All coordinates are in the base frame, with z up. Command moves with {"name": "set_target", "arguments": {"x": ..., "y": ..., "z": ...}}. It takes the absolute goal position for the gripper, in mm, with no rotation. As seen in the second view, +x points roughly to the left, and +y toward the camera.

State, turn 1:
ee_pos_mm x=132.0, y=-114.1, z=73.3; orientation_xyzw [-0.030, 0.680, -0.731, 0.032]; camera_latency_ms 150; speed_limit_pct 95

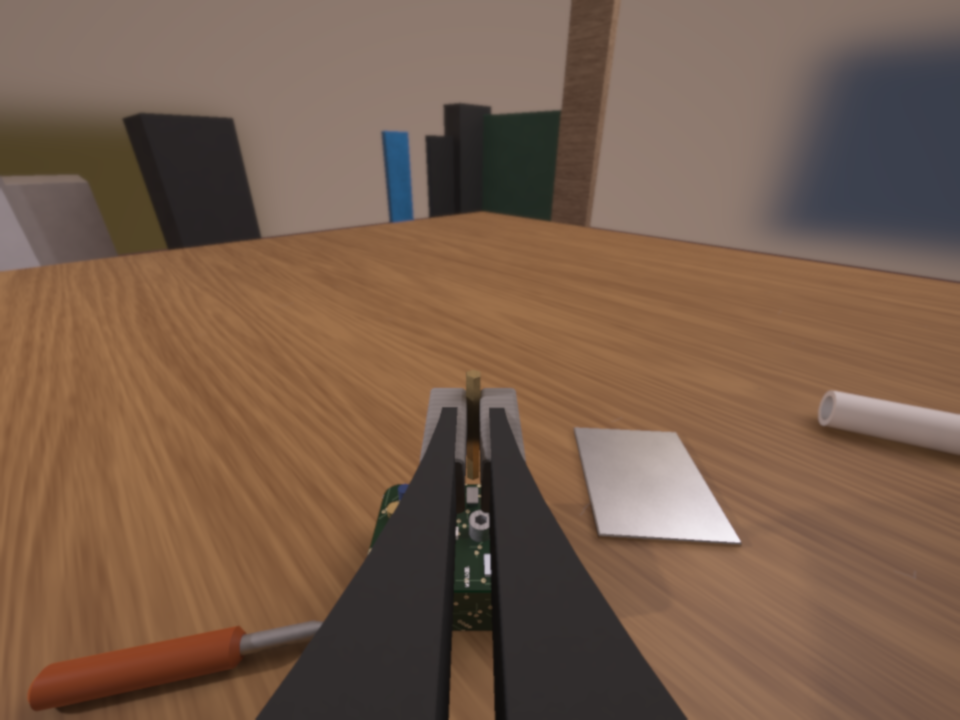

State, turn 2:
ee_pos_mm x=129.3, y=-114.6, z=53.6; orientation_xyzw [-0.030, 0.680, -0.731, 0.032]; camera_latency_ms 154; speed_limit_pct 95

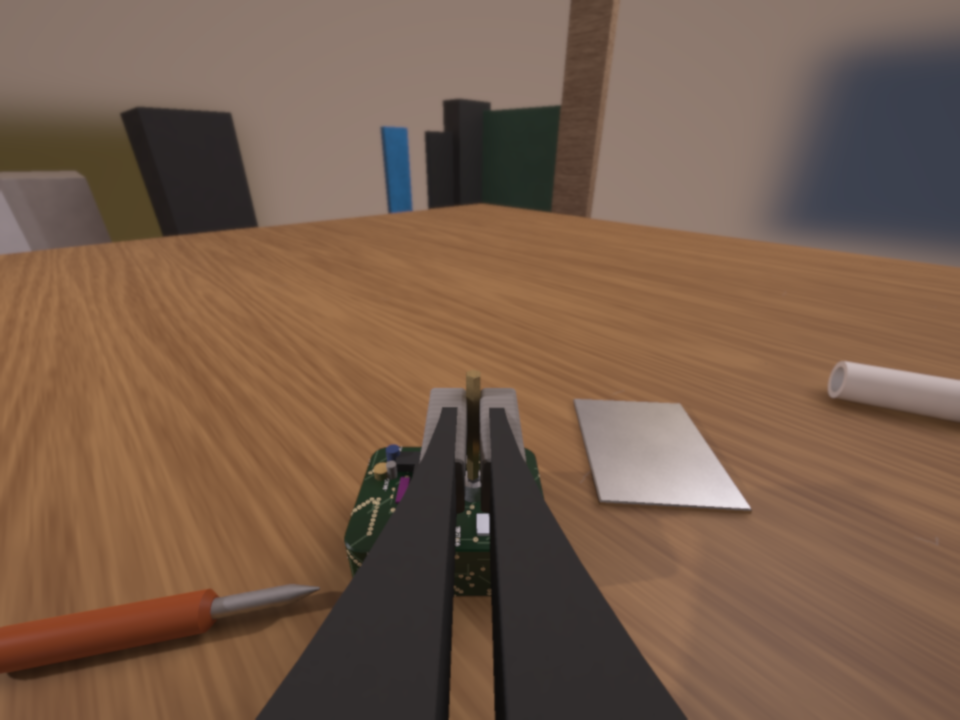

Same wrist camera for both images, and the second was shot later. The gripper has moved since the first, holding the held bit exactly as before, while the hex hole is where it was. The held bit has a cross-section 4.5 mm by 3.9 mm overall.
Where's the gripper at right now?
x=129.3, y=-114.6, z=53.6
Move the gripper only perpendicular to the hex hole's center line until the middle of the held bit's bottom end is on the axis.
{"name": "set_target", "arguments": {"x": 129.2, "y": -115.8, "z": 53.6}}
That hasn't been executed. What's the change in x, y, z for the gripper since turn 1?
x=-2.7, y=-0.5, z=-19.7
